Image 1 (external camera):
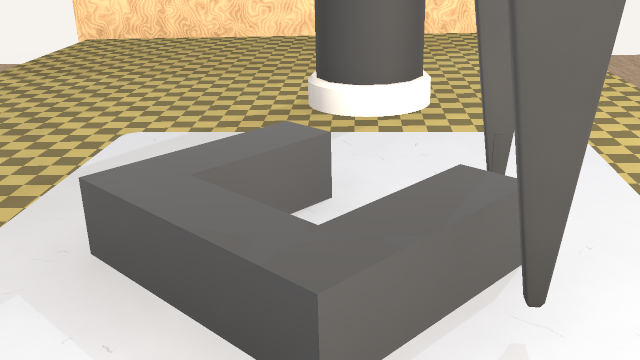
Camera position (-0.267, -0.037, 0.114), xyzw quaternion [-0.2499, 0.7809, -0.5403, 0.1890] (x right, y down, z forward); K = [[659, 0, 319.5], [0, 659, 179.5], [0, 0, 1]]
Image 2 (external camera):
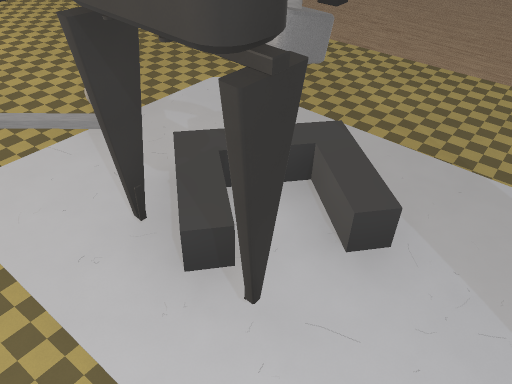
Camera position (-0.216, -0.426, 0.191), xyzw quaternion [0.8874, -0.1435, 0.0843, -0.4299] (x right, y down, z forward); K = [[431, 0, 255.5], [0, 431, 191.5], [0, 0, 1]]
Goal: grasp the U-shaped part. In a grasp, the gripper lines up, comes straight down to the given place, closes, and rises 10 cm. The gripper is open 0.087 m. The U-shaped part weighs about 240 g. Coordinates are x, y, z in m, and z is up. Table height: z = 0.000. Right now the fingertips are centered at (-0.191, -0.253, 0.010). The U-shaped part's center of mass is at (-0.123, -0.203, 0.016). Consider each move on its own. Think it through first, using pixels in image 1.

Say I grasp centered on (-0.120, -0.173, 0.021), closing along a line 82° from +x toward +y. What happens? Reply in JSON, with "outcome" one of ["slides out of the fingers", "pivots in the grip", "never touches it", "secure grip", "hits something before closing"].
Open fingertips: (91, 291) and (308, 204)
Their height above the table: 0.021 m
Way in: clear.
The fingers overlap it by 0.011 m from their tips.
Width at the pads: 0.029 m
Once gripped, the pads press on it head-on.
Weight: about 240 g
Center of mass: (280, 227), 0.028 m horizontally from the middle of where it's gripped
The pads can hold that.
Answer: {"outcome": "secure grip"}

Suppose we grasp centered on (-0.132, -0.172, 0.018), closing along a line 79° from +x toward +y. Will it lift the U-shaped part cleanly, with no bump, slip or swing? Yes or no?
Open fingertips: (111, 313) and (337, 222)
Their height above the table: 0.018 m
Way in: clear.
The fingers overlap it by 0.014 m from their tips.
Width at the pads: 0.029 m
Once gripped, the pads press on it head-on.
Weight: about 240 g
Center of mass: (280, 227), 0.032 m horizontally from the middle of where it's gripped
The pads can hold that.
Answer: Yes

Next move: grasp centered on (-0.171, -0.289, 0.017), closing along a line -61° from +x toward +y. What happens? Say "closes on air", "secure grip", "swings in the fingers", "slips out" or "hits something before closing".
Open fingertips: (513, 222) and (486, 149)
Their height above the table: 0.017 m
Way in: a finger hits the U-shaped part at (522, 183).
Answer: hits something before closing

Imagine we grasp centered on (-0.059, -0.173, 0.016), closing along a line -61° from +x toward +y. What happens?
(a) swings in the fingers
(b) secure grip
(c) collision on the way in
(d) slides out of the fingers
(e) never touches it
Open fingertips: (44, 270) and (144, 178)
Their height above the table: 0.016 m
Way in: clear.
The fingers overlap it by 0.016 m from their tips.
They meet a corner or a slope.
That's too steep for friction to hold.
Answer: d
